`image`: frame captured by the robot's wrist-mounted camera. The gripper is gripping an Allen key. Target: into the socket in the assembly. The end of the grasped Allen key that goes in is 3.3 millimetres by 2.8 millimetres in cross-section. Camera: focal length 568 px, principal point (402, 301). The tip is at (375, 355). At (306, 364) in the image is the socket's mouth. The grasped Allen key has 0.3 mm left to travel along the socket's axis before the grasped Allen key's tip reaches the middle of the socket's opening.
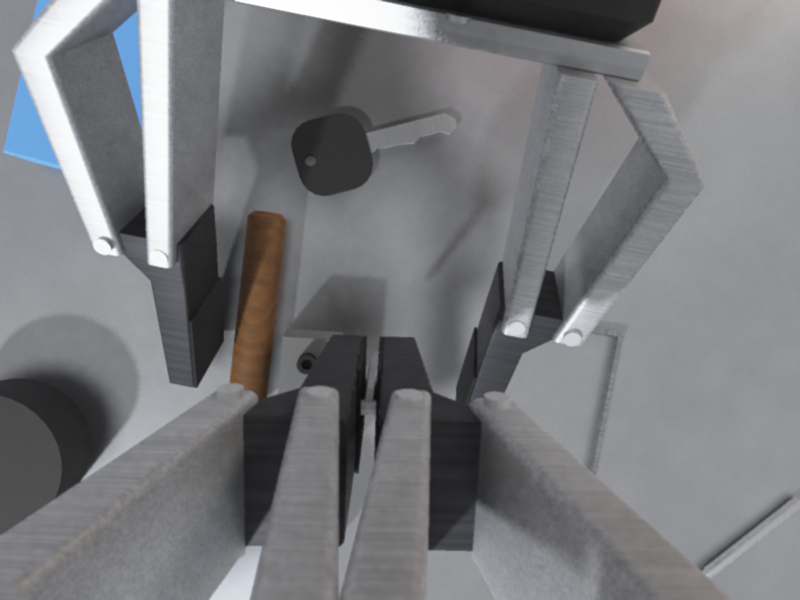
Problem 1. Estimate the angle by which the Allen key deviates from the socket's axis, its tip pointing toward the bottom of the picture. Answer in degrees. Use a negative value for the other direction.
-1.2

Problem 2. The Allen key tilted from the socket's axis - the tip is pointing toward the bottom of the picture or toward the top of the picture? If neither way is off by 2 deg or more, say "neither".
neither

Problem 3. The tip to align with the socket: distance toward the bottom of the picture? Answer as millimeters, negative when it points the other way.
3

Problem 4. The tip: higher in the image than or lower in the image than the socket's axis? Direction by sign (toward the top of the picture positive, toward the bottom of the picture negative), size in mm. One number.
3

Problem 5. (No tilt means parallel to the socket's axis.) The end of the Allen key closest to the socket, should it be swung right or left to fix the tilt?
It should be swung left.
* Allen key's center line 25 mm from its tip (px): (373, 372)
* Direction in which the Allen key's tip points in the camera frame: [-0.02, -0.09, 1.00]
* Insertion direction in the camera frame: [-0.11, -0.07, 0.99]
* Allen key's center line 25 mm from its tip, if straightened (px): (381, 370)
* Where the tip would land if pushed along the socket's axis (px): (375, 355)
